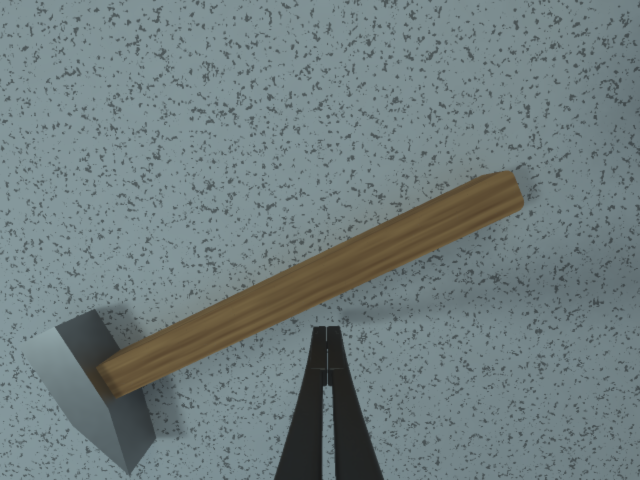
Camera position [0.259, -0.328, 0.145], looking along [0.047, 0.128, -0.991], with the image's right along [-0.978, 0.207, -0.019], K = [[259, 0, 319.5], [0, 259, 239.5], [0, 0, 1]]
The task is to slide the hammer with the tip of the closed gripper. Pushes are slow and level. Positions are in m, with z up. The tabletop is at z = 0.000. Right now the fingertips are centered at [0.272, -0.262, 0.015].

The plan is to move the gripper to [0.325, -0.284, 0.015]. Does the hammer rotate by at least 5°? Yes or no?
Yes
